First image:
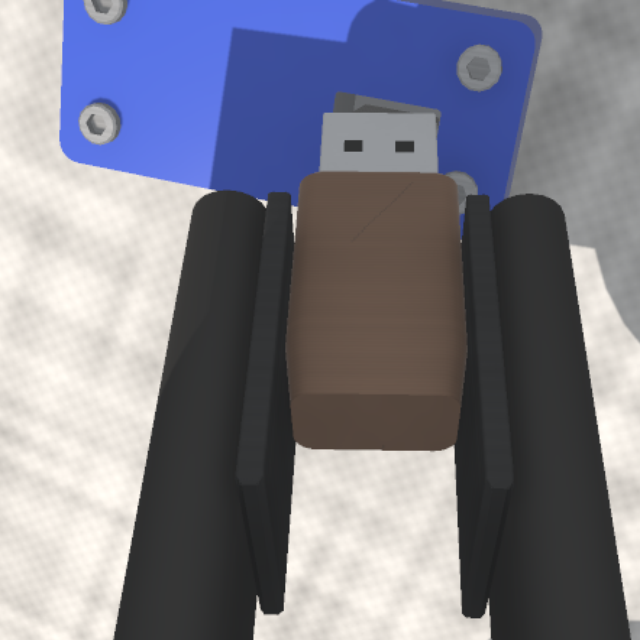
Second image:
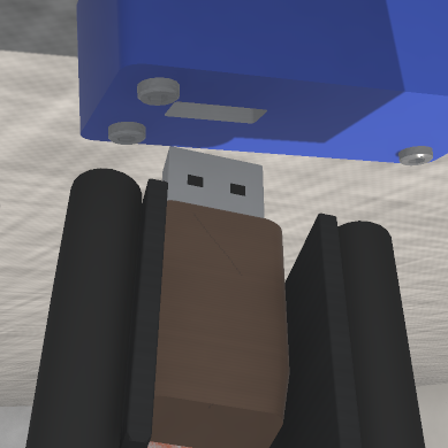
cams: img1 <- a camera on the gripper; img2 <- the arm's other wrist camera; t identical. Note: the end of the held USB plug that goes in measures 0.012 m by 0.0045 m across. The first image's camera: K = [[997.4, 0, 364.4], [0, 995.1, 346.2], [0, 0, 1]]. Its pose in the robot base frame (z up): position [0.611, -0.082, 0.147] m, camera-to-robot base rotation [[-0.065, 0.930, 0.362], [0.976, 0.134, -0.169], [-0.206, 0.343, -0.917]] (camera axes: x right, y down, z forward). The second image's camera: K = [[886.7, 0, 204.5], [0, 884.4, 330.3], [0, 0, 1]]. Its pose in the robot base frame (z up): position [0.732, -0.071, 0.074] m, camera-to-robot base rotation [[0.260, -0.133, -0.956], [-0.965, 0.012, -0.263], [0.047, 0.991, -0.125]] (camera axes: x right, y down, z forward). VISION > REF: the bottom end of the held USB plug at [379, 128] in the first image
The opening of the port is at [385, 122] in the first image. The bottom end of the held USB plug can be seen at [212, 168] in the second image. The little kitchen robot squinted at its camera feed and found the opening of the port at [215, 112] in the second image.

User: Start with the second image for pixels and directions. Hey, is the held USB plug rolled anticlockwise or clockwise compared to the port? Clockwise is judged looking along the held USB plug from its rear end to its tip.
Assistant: anticlockwise

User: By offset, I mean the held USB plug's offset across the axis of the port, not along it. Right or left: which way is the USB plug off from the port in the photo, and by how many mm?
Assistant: Left, 0.8 mm

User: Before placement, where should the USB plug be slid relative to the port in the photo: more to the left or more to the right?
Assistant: It should be slid more to the right.

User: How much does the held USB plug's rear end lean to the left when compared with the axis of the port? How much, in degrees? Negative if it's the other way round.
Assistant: 2

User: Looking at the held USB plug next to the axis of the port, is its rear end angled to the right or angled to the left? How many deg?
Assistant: left, 2°

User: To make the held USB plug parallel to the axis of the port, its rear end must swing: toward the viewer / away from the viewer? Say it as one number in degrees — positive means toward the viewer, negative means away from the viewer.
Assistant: -32

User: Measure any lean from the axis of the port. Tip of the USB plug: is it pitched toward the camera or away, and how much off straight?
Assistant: Away, 32°
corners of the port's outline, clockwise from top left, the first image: [335, 90], [441, 110], [434, 153], [330, 133]
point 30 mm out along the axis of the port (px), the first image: [320, 168]
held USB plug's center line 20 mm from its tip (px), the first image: [377, 261]
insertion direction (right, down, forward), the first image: [0.21, -0.34, 0.92]
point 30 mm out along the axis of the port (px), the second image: [227, 347]
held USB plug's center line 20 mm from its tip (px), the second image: [210, 285]
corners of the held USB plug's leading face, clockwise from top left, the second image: [169, 144], [263, 164], [253, 190], [162, 171]
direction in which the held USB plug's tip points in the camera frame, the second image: [0.02, -0.78, 0.63]
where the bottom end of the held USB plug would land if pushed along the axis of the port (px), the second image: [209, 113]
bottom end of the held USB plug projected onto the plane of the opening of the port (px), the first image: [391, 119]
